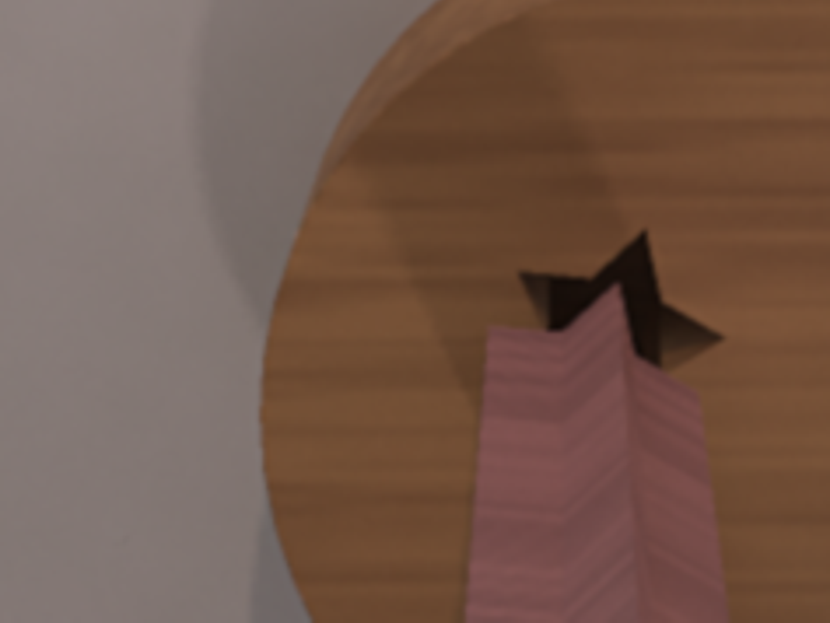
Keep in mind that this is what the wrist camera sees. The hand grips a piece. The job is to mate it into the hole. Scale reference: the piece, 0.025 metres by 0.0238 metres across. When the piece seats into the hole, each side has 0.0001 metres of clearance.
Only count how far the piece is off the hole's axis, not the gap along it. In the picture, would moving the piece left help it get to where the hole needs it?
No

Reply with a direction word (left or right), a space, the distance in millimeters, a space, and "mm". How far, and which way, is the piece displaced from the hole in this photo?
left 3.2 mm
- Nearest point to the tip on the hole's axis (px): x=611, y=351
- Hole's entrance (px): x=610, y=338
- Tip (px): x=582, y=393

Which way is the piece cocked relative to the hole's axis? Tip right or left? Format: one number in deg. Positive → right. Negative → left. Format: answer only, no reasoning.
-1

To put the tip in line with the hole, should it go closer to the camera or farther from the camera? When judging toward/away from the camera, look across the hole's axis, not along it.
Closer
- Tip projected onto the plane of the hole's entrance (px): x=583, y=380
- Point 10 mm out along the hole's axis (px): x=611, y=378
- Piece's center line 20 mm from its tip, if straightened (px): x=582, y=482
